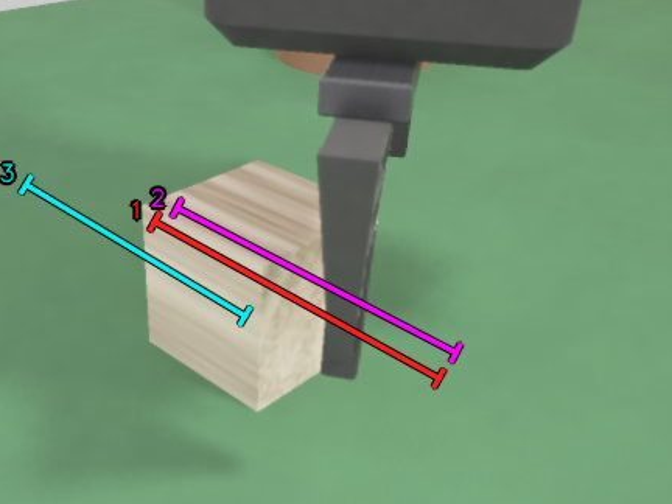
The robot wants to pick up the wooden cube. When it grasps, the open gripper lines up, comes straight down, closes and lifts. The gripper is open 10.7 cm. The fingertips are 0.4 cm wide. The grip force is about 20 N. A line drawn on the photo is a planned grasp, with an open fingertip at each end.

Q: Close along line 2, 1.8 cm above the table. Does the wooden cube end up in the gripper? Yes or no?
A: Yes
